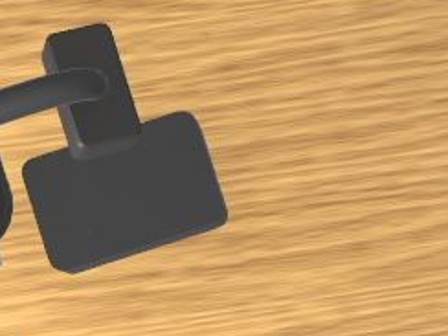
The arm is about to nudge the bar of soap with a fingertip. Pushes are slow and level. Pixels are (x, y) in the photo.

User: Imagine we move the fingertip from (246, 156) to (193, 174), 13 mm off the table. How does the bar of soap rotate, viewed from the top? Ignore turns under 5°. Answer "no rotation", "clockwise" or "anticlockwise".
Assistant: no rotation
